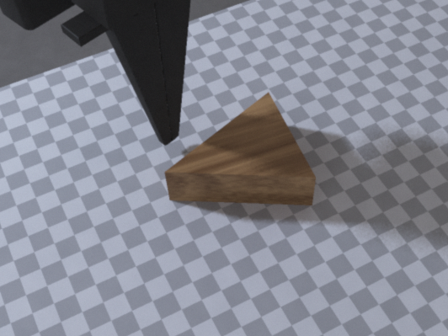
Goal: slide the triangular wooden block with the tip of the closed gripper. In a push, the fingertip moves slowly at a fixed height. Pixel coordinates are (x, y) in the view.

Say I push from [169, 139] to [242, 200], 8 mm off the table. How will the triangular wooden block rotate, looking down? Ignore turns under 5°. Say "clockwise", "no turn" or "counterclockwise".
counterclockwise
